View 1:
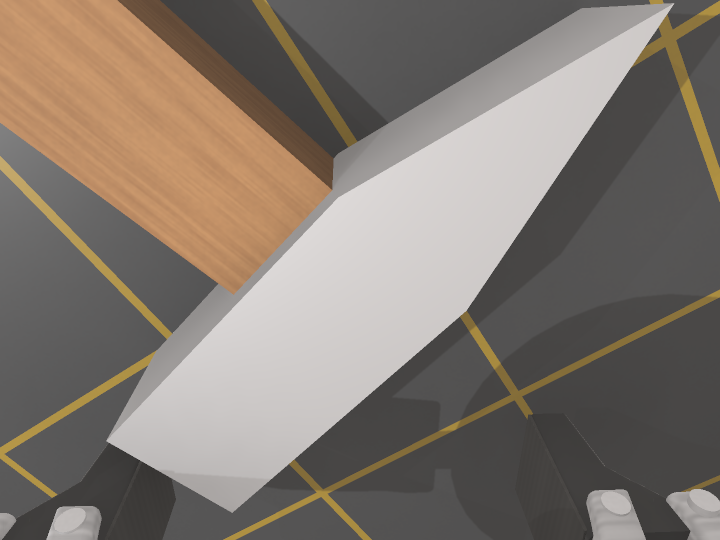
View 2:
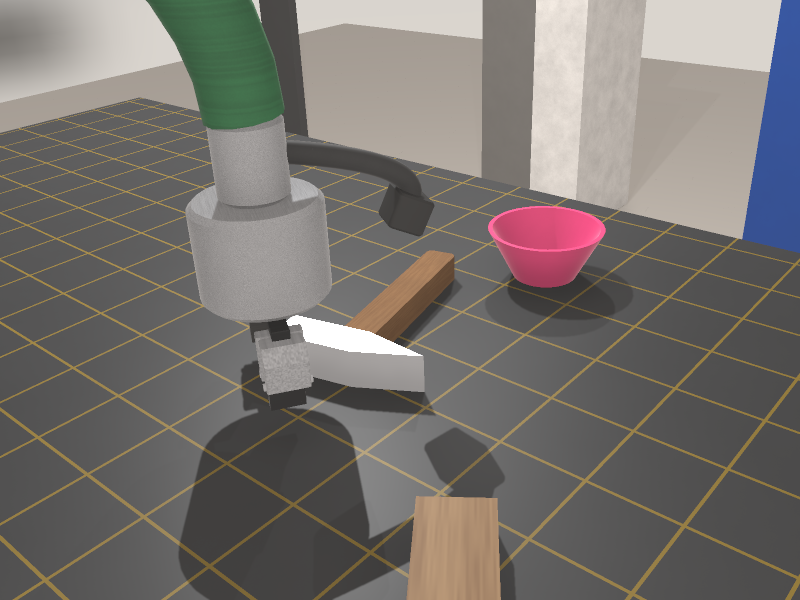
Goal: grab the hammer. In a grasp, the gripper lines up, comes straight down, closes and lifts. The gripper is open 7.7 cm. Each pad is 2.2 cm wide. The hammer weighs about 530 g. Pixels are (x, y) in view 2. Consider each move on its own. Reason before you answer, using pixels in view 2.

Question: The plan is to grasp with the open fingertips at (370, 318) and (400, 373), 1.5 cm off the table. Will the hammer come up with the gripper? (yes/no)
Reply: Way in: a finger hits the hammer at (411, 355).
Answer: no

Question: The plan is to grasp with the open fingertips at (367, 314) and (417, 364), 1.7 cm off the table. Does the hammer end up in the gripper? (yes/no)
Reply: Way in: a finger hits the hammer at (402, 355).
Answer: no
